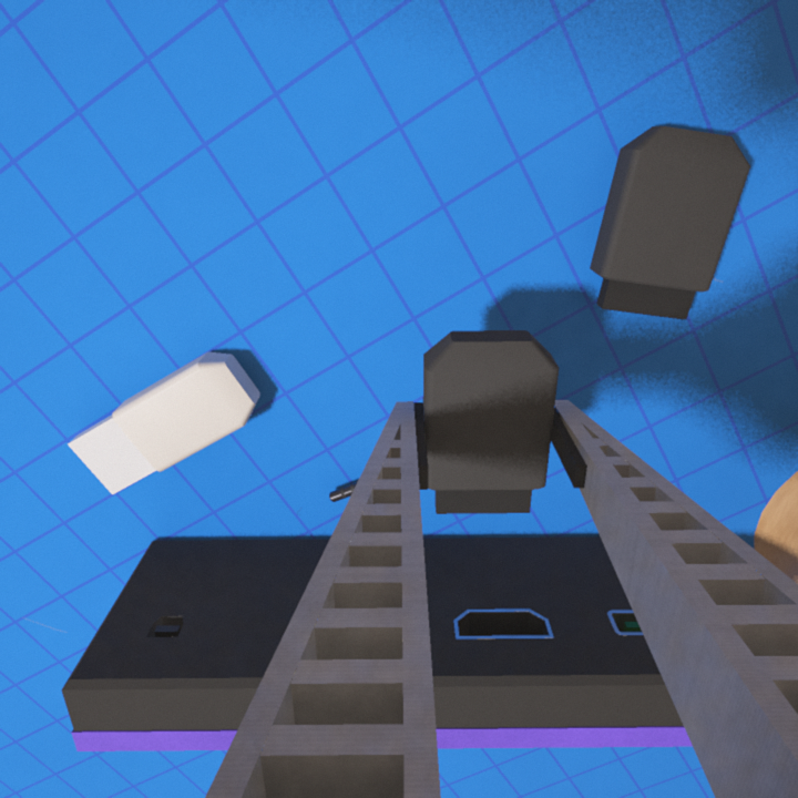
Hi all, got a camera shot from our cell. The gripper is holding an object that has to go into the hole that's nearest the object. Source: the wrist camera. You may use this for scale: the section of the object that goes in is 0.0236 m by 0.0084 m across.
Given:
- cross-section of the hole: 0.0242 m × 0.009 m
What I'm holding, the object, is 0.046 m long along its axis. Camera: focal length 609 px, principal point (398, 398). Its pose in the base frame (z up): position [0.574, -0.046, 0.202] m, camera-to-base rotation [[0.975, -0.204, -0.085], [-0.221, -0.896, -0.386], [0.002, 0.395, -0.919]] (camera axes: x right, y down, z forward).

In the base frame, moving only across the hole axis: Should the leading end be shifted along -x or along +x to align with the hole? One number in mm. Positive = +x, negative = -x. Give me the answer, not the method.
+7
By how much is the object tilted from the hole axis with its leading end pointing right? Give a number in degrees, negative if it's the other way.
0
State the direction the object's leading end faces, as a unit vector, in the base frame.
[-0.21, -0.98, -0.04]
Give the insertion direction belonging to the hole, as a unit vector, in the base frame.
[-0.21, -0.98, 0.00]
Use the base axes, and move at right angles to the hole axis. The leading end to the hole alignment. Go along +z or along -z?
+z
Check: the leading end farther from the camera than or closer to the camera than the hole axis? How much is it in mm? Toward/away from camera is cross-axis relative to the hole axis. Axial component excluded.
3 mm farther
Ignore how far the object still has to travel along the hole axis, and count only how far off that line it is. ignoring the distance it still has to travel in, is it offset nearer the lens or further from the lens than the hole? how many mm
further from the lens, 3 mm
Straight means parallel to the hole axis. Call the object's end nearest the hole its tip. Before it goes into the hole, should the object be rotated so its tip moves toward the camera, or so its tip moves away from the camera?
It should be rotated so its tip moves toward the camera.
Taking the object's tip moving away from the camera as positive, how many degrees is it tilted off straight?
2°
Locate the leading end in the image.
(480, 504)
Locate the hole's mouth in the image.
(501, 623)
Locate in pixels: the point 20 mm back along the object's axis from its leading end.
(484, 436)
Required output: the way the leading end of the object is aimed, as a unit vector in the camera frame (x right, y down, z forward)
[0.01, 0.90, 0.43]
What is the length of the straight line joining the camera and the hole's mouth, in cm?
18.0 cm
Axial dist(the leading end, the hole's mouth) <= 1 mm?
no
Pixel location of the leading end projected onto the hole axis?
(509, 512)
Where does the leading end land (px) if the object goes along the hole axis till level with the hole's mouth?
(475, 613)
